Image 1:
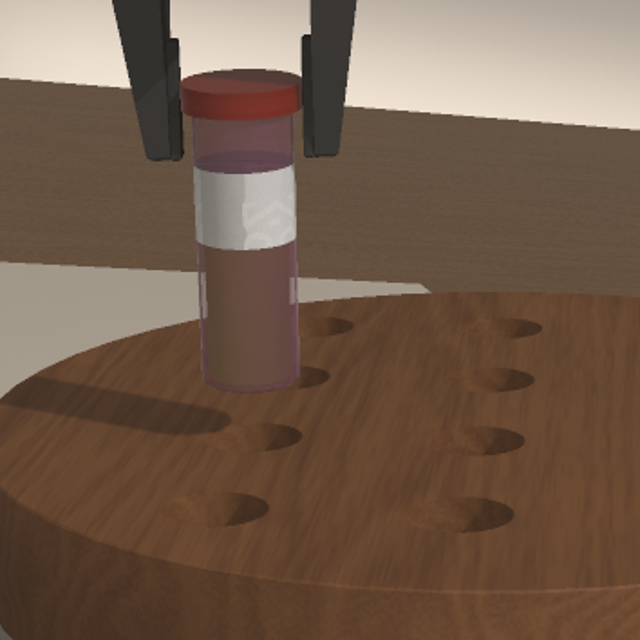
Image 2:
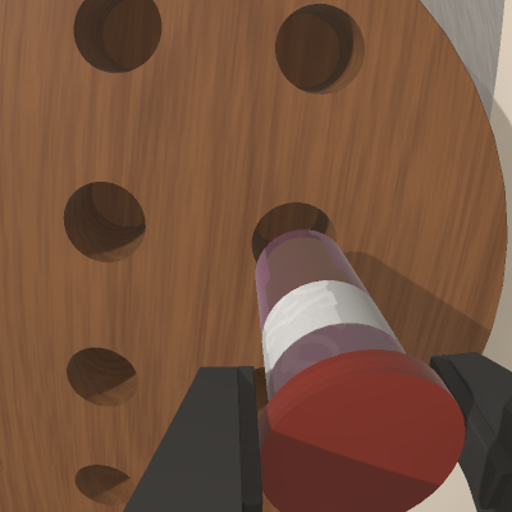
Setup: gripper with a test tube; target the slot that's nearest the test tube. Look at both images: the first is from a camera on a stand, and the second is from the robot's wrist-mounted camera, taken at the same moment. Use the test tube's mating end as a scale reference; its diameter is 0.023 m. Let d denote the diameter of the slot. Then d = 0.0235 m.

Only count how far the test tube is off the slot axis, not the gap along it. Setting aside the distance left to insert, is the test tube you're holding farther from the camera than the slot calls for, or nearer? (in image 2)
Farther
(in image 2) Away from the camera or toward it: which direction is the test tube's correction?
Toward the camera.
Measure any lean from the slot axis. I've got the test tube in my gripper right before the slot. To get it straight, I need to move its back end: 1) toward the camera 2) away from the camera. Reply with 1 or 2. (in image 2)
2
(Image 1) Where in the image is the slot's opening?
[253, 437]
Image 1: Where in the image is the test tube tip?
[251, 379]
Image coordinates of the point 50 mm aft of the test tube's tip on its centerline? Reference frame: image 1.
[244, 169]
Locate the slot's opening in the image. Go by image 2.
[294, 243]
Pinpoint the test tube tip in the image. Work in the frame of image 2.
[300, 272]
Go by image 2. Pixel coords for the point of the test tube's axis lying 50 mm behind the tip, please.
[338, 380]
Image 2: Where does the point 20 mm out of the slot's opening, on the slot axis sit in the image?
[304, 273]
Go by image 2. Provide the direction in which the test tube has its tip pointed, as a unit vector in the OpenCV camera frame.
[0.01, -0.16, 0.99]
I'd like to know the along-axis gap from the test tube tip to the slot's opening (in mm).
13.4 mm
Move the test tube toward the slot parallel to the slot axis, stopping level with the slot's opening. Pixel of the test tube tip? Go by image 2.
[294, 252]
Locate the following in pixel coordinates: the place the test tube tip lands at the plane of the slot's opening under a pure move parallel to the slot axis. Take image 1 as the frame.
[253, 433]
